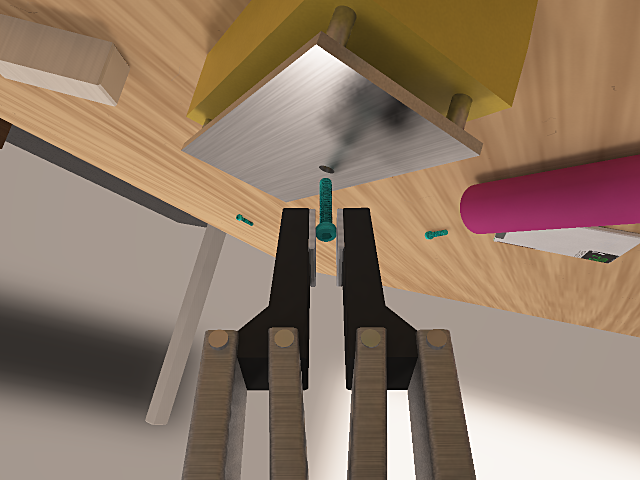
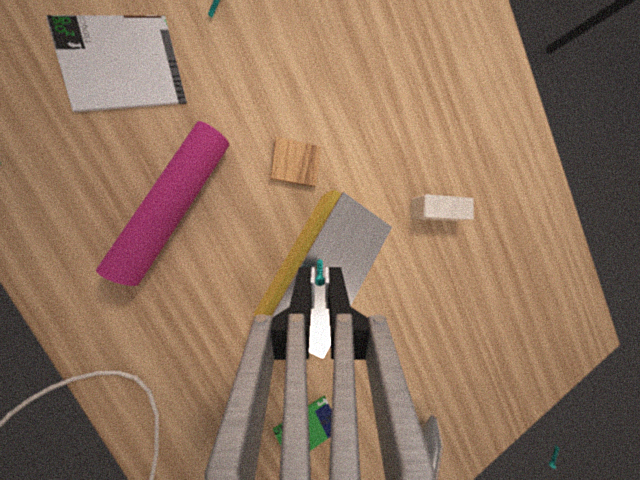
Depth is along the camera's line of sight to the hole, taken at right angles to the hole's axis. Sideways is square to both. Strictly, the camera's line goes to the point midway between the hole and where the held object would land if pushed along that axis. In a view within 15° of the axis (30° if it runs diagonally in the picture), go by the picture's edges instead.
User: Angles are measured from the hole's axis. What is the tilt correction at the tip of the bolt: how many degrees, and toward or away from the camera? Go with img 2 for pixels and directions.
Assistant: 6.1° toward the camera

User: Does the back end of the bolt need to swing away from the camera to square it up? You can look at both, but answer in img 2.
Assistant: Yes

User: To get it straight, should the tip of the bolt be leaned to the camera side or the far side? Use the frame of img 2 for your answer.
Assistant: Lean it 6.1° to the camera side.

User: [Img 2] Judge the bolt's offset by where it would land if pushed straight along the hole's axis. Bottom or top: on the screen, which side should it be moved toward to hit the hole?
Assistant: bottom

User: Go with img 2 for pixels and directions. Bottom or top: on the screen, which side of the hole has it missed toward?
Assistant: top

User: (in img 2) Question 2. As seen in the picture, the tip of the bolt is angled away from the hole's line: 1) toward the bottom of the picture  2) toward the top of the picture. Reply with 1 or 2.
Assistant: 2

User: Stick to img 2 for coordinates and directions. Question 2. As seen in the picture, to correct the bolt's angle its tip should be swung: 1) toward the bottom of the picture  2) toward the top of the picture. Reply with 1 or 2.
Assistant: 1

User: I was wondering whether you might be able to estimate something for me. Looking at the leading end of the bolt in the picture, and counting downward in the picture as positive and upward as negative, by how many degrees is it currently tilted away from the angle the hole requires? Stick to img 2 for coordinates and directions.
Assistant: -30.7°

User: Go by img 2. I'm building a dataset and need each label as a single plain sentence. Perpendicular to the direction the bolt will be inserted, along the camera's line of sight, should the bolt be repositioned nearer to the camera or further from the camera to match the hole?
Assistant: It should be repositioned further from the camera.

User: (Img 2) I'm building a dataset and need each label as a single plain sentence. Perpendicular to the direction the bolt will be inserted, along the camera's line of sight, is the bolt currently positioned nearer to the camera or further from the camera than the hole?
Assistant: It is positioned nearer to the camera.
